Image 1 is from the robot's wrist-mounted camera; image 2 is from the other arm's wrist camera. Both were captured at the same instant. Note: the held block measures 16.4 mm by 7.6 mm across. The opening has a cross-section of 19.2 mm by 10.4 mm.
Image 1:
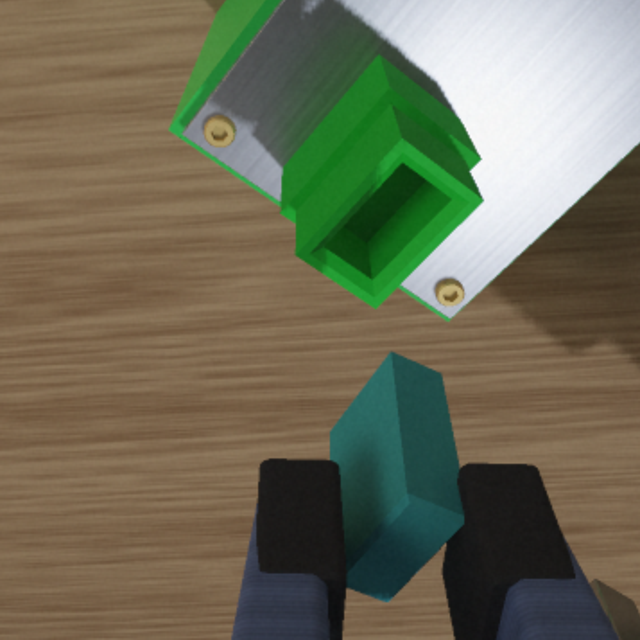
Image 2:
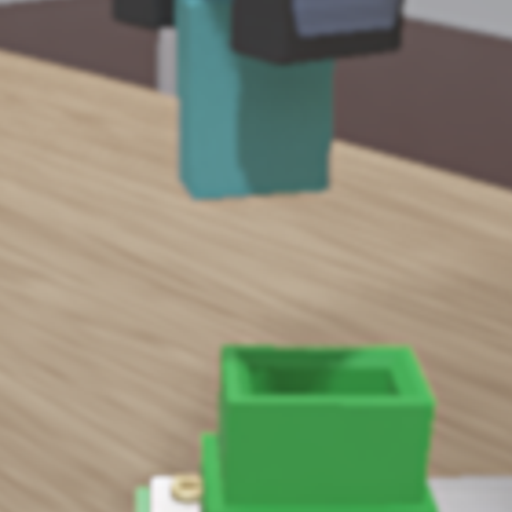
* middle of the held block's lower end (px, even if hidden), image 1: (383, 400)
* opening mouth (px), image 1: (388, 228)
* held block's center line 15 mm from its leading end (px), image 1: (392, 492)
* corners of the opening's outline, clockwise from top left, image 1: (403, 166), (454, 204), (373, 285), (324, 252)
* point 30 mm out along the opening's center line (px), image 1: (413, 350)
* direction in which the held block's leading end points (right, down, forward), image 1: [0.04, -0.48, 0.88]
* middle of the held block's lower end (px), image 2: (253, 189)
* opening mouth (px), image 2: (324, 372)
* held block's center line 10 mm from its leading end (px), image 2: (253, 105)
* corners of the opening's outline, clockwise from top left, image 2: (247, 354), (390, 356), (405, 391), (253, 390)
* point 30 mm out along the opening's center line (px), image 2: (342, 146)
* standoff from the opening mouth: 2.60 cm
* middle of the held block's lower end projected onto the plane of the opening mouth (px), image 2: (243, 389)
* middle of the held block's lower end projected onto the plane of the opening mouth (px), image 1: (367, 290)
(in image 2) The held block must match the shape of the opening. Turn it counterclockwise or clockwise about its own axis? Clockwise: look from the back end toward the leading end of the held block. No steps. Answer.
clockwise
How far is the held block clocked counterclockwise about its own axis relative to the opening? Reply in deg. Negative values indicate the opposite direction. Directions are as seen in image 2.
+10
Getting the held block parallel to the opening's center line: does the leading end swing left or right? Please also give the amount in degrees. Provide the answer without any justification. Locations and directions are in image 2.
2° left
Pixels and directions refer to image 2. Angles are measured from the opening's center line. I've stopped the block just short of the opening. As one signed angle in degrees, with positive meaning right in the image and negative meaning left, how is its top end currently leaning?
-2°
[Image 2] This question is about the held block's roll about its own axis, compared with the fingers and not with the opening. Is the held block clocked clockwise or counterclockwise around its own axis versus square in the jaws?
clockwise
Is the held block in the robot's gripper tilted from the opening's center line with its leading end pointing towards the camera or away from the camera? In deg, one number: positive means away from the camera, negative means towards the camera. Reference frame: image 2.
0
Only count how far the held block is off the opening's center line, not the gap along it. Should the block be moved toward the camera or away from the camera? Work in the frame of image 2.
away from the camera
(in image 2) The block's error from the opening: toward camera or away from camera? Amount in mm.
Toward camera, 6.4 mm.
